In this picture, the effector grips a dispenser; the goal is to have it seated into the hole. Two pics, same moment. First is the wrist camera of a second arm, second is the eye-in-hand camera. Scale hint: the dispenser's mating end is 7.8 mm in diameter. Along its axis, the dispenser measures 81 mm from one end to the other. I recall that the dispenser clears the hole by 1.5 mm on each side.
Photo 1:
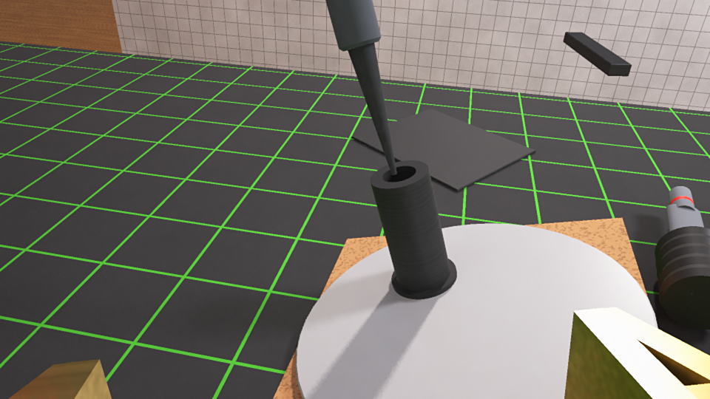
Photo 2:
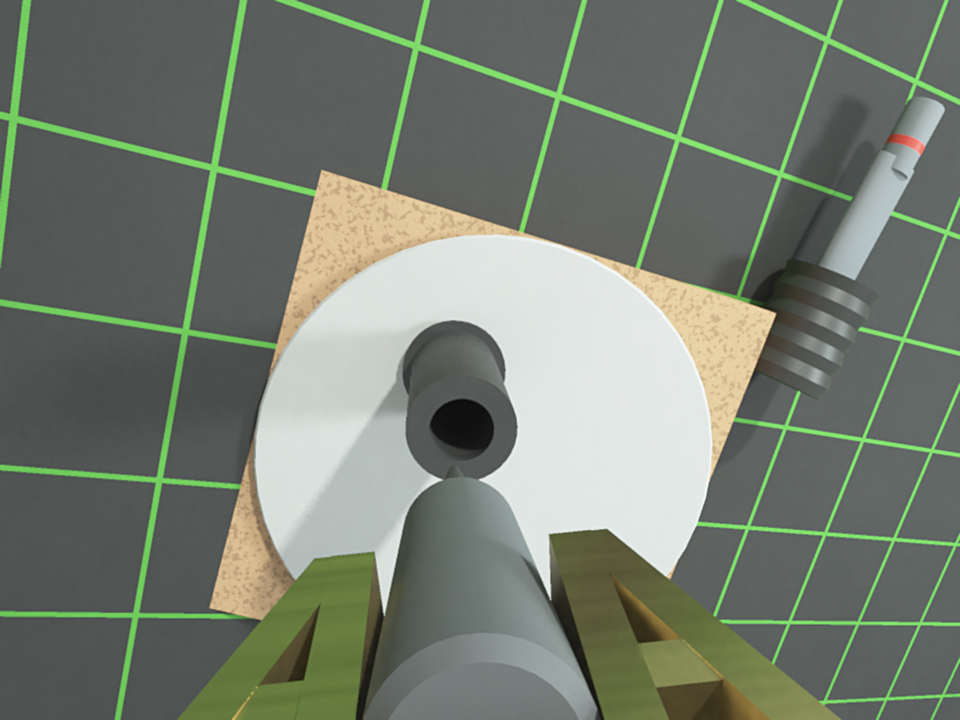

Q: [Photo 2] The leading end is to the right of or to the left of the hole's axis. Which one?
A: left

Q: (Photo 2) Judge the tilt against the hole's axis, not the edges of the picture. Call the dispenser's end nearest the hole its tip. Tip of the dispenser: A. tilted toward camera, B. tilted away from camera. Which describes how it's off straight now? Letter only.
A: B

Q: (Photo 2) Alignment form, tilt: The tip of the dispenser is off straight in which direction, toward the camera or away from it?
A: The tip is off straight by 12° away from the camera.

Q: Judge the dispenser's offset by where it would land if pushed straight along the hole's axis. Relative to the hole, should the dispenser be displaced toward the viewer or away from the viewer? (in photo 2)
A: Toward the viewer

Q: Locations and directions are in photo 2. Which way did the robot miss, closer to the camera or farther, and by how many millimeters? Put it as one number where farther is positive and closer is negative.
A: +6 mm
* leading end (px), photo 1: [394, 174]
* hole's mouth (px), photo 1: [399, 173]
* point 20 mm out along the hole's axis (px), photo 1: [384, 113]
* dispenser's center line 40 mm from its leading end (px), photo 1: [359, 39]
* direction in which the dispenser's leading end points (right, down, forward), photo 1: [0.27, 0.93, 0.25]
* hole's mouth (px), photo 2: [461, 429]
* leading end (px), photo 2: [453, 470]
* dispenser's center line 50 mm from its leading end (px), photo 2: [463, 566]
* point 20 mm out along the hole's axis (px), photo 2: [467, 476]
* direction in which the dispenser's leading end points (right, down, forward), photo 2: [-0.05, -0.02, 1.00]
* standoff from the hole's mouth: 3 mm
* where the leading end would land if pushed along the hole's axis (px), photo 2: [453, 463]
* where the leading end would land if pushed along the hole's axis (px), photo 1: [396, 182]

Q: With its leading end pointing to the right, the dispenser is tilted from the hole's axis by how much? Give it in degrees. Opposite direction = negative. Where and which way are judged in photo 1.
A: +1
